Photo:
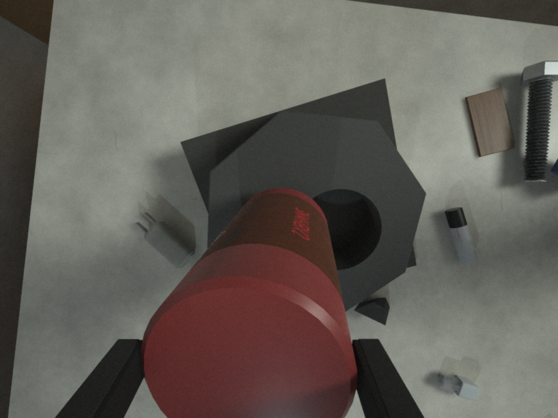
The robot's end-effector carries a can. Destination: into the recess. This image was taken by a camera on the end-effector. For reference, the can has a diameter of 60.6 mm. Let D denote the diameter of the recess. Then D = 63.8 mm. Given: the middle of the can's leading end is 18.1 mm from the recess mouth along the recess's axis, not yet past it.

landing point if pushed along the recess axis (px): (281, 222)
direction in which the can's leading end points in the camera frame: [0.10, -0.27, 0.96]
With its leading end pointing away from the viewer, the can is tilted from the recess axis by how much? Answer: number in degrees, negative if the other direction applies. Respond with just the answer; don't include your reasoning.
4
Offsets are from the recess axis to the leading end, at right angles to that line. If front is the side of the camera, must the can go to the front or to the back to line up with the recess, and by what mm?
To the back, 20.4 mm.
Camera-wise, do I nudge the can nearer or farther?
farther
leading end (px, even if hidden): (281, 232)
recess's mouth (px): (338, 231)
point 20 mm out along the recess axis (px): (344, 242)
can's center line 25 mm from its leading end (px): (278, 247)
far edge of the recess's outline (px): (349, 268)
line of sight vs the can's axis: 21 degrees
